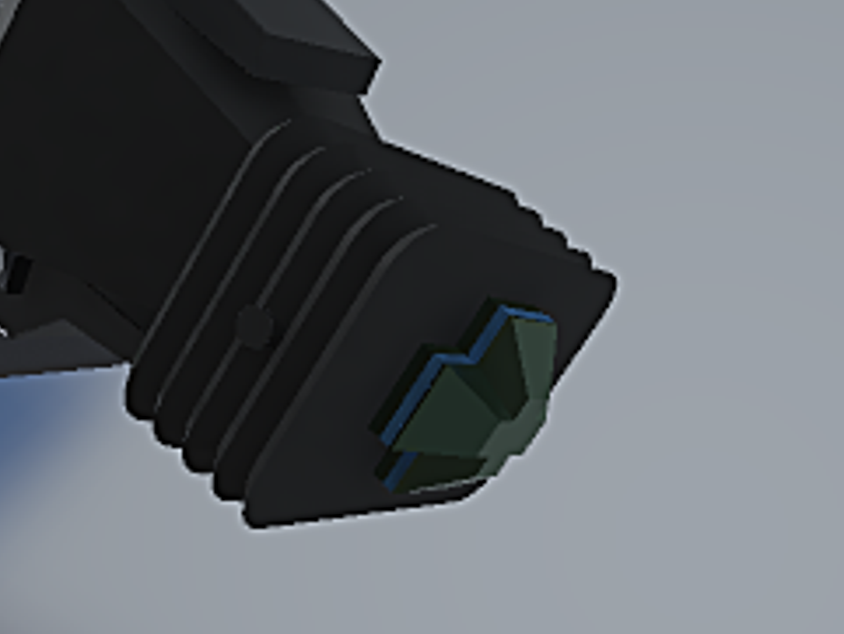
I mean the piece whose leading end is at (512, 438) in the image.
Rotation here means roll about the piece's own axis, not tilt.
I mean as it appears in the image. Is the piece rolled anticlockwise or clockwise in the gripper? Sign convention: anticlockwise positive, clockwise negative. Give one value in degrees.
-9

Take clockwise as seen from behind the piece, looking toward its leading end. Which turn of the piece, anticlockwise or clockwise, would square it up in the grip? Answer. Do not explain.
Clockwise

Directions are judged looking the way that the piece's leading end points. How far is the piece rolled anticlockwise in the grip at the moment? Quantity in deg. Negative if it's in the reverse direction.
+9

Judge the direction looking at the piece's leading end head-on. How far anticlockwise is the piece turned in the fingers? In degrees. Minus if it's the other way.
-9

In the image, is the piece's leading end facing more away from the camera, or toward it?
Toward
